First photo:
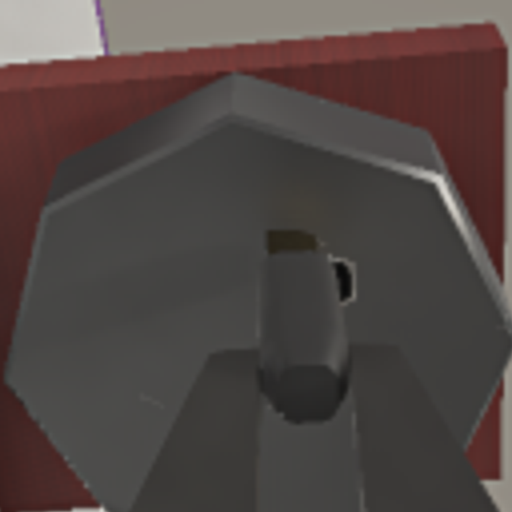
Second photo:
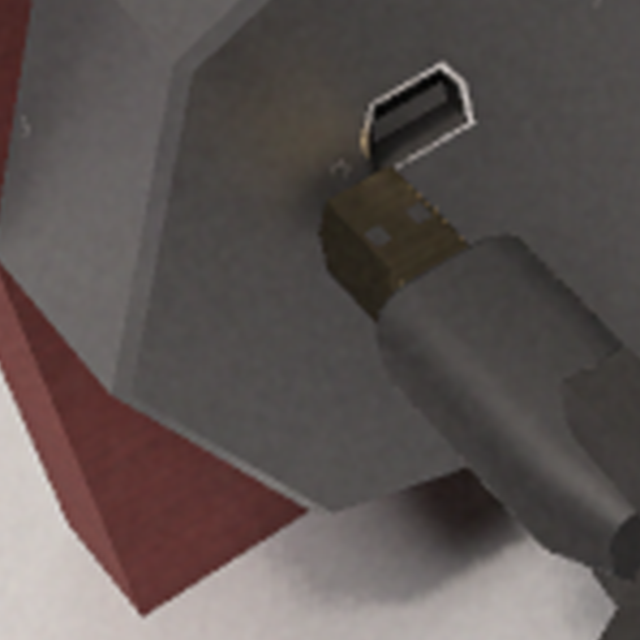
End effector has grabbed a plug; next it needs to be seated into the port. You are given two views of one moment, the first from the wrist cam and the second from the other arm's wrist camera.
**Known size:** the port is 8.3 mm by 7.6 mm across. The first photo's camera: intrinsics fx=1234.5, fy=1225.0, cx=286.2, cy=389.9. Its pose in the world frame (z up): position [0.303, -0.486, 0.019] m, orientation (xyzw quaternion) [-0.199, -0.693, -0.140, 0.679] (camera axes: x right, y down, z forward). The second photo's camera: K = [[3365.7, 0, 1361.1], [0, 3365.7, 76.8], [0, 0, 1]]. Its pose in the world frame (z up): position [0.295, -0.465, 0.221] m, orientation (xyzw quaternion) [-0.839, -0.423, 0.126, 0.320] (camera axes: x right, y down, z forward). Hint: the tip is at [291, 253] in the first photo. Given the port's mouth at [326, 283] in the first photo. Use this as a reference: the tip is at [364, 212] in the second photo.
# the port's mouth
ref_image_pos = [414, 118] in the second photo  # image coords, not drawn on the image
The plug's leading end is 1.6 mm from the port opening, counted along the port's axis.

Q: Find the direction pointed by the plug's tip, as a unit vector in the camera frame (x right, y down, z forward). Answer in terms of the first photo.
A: [-0.05, -0.54, 0.84]
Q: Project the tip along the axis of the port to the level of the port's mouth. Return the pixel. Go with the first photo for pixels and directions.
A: [291, 248]
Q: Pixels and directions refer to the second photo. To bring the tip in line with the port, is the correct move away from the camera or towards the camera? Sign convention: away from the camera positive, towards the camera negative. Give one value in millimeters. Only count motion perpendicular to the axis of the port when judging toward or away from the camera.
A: -2.7
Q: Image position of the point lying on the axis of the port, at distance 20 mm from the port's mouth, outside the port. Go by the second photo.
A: [566, 277]
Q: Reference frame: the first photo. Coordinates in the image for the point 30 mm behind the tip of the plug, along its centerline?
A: [303, 357]
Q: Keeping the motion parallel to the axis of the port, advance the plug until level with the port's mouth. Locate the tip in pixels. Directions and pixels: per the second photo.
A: [352, 200]
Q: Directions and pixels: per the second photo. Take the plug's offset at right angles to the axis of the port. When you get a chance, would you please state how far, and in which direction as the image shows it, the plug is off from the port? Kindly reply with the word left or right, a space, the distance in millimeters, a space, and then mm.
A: left 7.6 mm
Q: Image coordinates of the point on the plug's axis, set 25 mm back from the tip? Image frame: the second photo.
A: [552, 411]
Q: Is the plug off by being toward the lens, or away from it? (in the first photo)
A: Toward the lens, 6.3 mm.
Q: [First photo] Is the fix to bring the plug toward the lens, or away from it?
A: Away from the lens, 6.3 mm.
